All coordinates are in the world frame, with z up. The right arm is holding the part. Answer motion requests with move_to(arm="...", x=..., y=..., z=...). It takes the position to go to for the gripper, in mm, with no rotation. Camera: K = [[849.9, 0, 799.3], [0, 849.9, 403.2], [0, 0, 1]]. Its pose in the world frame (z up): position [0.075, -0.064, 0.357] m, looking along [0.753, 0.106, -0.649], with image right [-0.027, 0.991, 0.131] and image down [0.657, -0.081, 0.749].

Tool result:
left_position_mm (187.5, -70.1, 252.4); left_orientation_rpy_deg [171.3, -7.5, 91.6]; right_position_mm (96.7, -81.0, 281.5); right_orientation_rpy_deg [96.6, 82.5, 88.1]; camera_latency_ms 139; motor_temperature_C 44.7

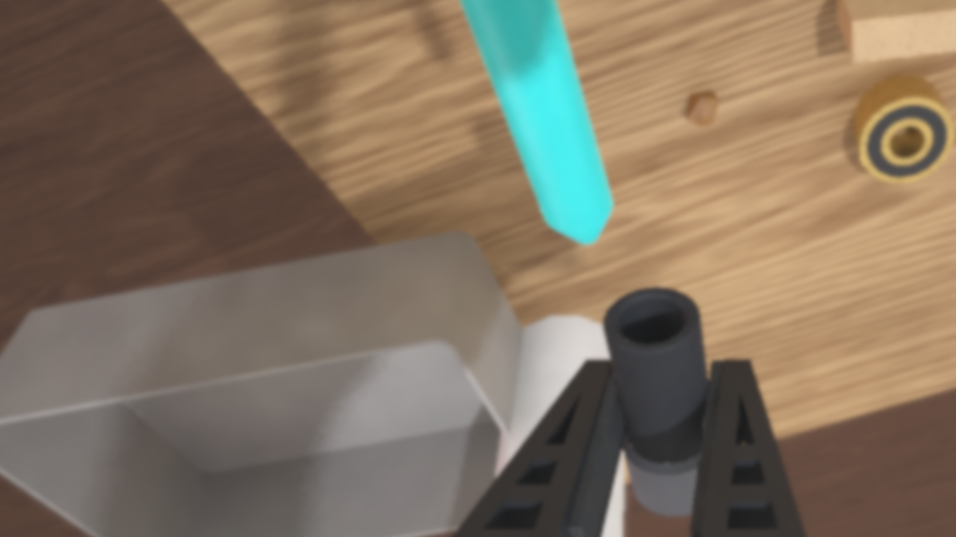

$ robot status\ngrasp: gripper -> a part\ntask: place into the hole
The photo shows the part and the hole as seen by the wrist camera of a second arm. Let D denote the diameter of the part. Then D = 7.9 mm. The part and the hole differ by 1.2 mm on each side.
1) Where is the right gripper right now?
(96.7, -81.0, 281.5)
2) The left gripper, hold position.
move_to(arm="left", x=187.5, y=-70.1, z=252.4)
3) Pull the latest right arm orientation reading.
[96.6, 82.5, 88.1]
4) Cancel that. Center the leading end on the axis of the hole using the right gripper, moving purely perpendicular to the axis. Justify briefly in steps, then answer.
Now at (96.7, -81.0, 281.5)
Move by (0.0, 4.2, -14.7)
x: 96.7 + 0.0 = 96.7
y: -81.0 + 4.2 = -76.8
z: 281.5 - 14.7 = 266.8
=> move_to(arm="right", x=96.7, y=-76.8, z=266.8)
